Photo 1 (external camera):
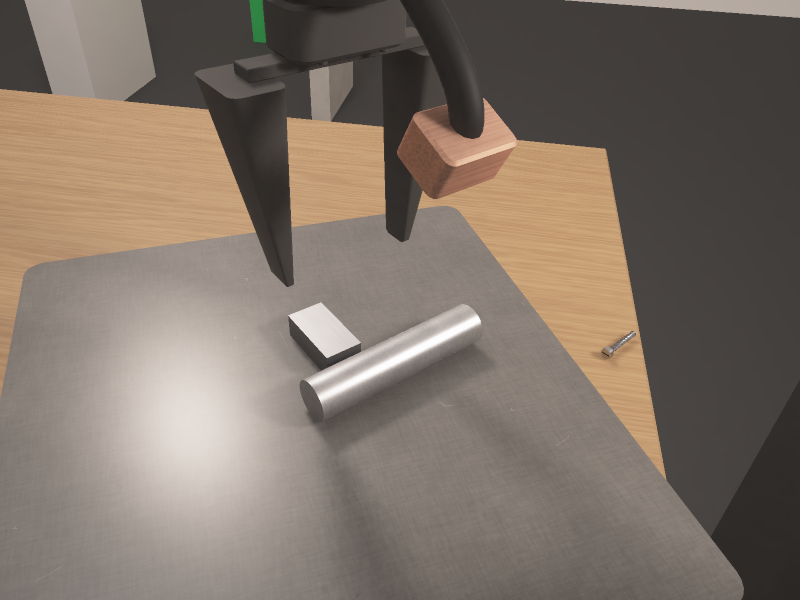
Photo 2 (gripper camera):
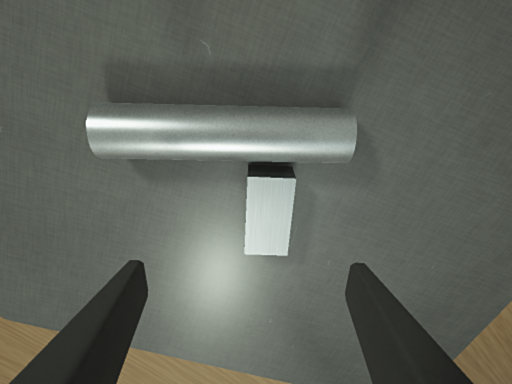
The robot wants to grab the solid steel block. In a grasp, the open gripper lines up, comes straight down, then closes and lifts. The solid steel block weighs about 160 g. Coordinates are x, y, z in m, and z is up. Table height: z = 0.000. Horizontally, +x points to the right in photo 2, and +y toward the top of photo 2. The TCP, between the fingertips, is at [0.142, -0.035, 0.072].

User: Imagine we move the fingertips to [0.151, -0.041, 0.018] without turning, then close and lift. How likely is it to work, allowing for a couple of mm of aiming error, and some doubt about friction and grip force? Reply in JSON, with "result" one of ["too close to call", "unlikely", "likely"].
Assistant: {"result": "too close to call"}

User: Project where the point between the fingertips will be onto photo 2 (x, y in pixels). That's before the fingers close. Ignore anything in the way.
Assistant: [265, 217]

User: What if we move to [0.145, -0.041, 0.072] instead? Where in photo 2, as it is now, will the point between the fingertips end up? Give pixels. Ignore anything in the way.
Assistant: [253, 290]

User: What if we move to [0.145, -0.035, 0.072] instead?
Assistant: [253, 277]
